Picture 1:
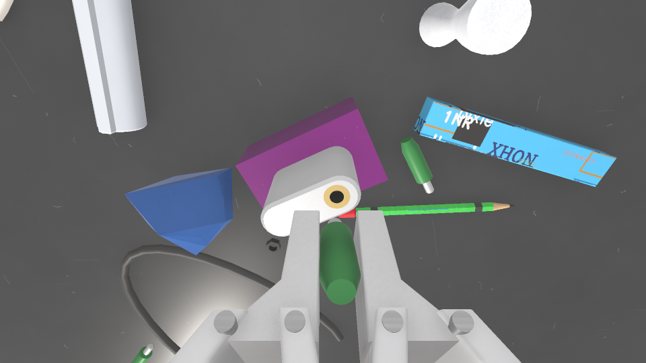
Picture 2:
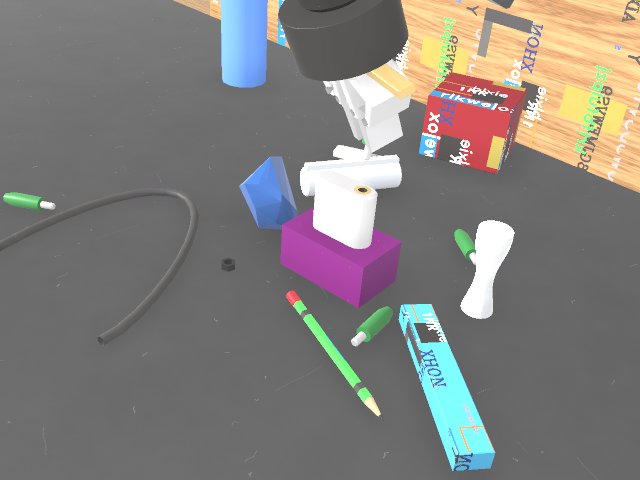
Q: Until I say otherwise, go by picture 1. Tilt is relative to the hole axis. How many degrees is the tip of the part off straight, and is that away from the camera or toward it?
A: 10.1°, away from the camera
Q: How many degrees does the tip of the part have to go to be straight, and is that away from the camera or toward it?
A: 10.1°, toward the camera
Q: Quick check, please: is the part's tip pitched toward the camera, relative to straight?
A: No
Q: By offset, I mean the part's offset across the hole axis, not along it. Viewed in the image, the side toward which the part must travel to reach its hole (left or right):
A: Right
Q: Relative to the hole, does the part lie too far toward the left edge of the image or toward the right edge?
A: It lies too far toward the left edge.
